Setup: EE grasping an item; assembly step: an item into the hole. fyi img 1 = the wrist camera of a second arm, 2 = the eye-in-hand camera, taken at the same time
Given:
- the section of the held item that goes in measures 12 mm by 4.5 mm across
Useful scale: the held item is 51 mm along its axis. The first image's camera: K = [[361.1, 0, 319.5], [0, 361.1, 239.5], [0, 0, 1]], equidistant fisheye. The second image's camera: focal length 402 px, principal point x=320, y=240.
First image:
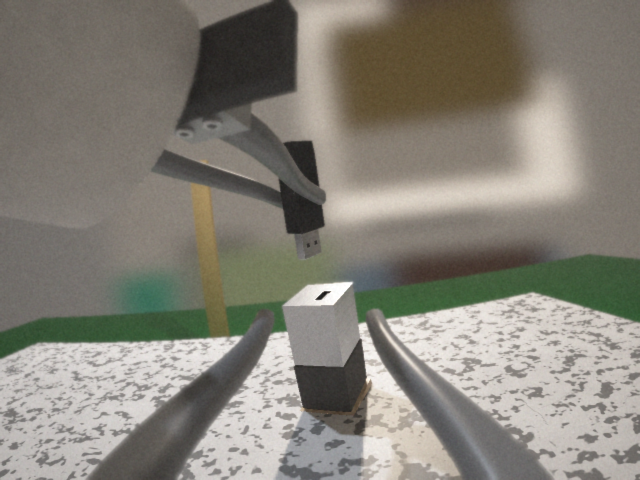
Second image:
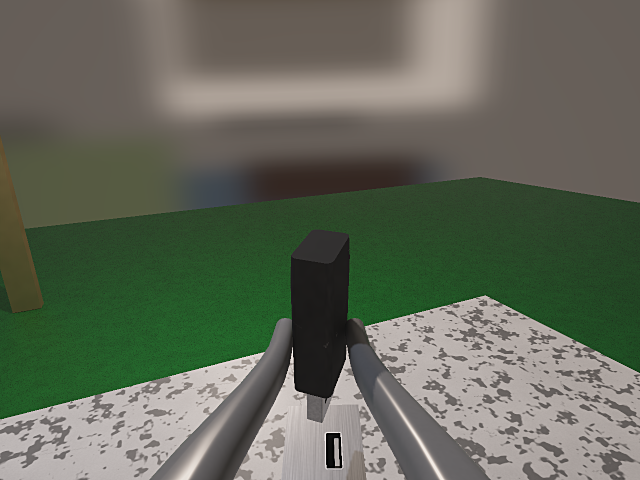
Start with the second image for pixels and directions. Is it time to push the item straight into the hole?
Not yet. Twist the item 18° anticlockwise, as seen from its back end. Move the item 3.2 mm to the right. Then slide it straight in.

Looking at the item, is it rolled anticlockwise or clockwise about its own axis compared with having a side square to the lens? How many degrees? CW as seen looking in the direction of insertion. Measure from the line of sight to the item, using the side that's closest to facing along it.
Clockwise, 18°

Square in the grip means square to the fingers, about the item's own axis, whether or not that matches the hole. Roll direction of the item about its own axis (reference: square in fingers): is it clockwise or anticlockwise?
Clockwise
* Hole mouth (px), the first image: x=323, y=295
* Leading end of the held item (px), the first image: x=310, y=255
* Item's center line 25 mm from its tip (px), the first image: x=302, y=201
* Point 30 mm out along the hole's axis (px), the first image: x=312, y=232
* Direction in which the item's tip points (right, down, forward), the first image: [0.14, 0.97, 0.19]
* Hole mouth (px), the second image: x=333, y=449
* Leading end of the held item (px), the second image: x=321, y=405
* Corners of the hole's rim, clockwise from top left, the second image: x=325, y=433, x=340, y=432, x=342, y=468, x=326, y=468
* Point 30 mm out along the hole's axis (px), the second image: x=331, y=375
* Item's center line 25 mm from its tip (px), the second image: x=321, y=335
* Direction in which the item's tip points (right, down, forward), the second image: [0.00, 0.90, 0.44]
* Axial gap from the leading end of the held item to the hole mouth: 19.2 mm
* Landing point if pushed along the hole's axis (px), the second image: x=323, y=451
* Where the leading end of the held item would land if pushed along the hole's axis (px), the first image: x=317, y=295
